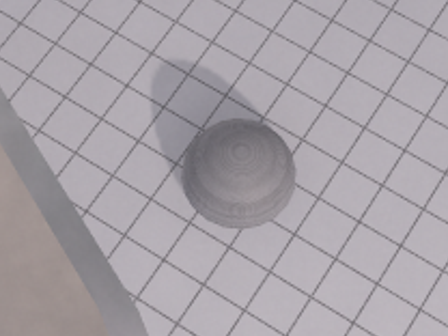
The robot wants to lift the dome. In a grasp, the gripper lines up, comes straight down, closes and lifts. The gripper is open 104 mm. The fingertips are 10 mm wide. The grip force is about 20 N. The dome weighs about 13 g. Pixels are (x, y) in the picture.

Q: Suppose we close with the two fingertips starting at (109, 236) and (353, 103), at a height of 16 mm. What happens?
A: It slips out of the fingers as they lift.
